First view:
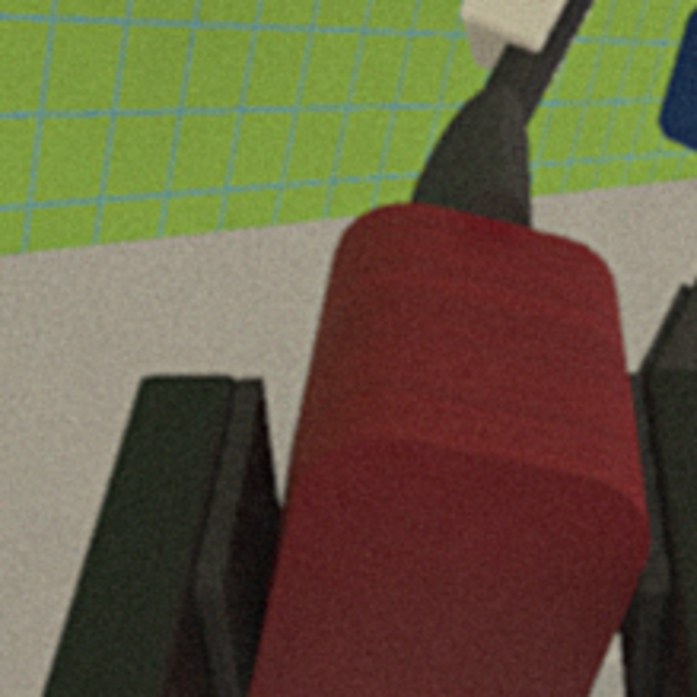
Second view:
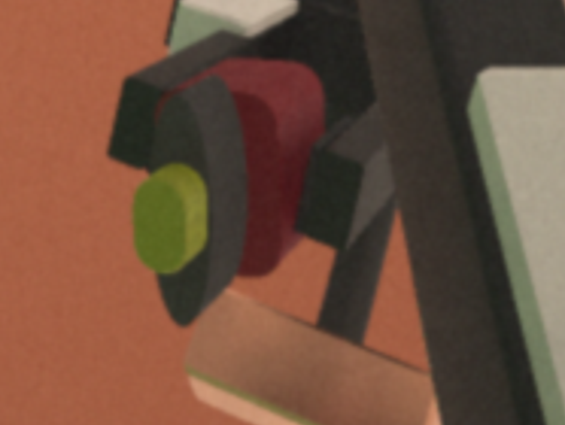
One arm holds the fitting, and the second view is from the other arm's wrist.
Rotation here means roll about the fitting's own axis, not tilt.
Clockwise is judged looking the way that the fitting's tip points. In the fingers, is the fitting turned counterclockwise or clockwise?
Clockwise
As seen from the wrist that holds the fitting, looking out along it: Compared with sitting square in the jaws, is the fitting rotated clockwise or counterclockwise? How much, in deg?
15° clockwise
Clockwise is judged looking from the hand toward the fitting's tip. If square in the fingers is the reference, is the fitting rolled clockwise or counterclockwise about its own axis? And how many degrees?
15° clockwise
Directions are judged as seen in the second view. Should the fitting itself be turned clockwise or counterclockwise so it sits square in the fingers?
Clockwise
